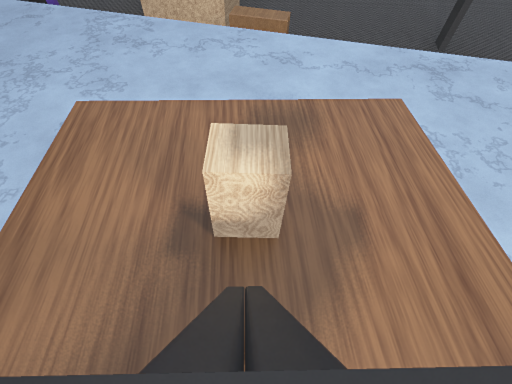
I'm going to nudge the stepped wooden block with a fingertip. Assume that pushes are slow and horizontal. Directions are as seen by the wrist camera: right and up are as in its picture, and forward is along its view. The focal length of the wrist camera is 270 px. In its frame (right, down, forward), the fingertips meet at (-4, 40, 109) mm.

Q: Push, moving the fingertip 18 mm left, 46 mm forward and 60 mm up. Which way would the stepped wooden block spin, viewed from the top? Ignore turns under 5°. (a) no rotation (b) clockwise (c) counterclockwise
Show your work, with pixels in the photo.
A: The push goes from (244, 290) to (217, 155).
In the photo, it goes mostly up.
The center of mass is at (247, 181). Projected to the push's height, it's at (248, 148).
The push's line passes left of the center of mass.
Pushing up, left of the center of mass, turns it clockwise.
Answer: b

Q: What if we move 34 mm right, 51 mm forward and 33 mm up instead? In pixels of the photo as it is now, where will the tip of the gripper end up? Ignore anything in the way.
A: (306, 204)

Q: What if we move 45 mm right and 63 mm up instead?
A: (356, 135)
